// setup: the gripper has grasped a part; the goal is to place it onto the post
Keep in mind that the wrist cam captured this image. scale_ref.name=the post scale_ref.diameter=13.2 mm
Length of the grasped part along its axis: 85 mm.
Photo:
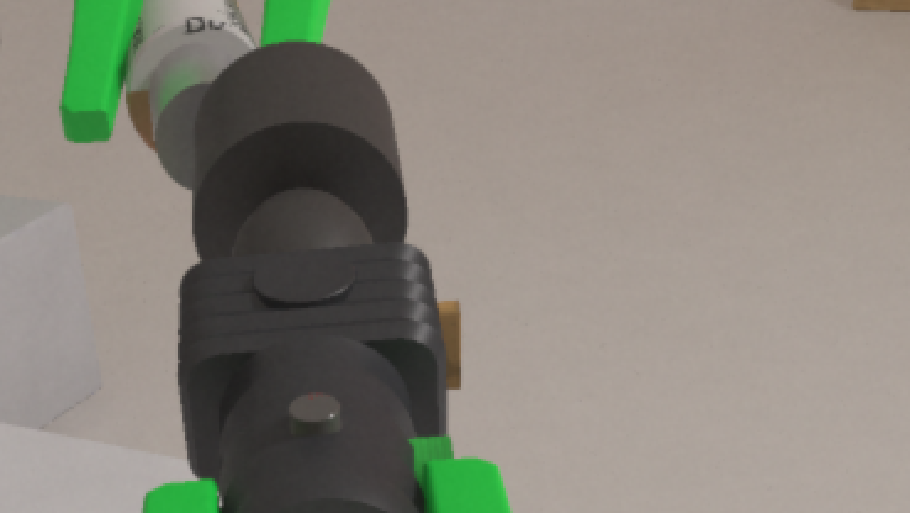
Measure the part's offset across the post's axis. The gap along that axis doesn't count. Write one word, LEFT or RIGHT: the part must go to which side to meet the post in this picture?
LEFT

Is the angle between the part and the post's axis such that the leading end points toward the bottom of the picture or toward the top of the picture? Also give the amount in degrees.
Up, 13 deg

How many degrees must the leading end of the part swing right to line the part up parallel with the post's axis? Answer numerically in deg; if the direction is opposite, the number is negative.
-3

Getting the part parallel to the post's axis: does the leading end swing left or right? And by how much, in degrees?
Left, 3 deg

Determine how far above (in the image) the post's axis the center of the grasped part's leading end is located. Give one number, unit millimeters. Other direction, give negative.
1

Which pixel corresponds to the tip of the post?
(209, 138)

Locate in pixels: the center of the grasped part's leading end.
(293, 137)

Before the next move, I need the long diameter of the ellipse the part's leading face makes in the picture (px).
200 px

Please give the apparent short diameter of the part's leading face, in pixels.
186 px

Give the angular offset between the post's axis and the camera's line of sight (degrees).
12 deg

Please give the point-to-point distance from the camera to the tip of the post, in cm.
23.0 cm

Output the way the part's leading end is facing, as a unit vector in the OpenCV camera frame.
[0.01, -0.65, 0.76]

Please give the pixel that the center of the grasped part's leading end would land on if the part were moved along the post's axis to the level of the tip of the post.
(291, 132)

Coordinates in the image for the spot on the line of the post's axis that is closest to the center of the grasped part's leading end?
(211, 143)

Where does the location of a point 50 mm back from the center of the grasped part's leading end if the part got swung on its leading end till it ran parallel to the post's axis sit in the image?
(343, 244)
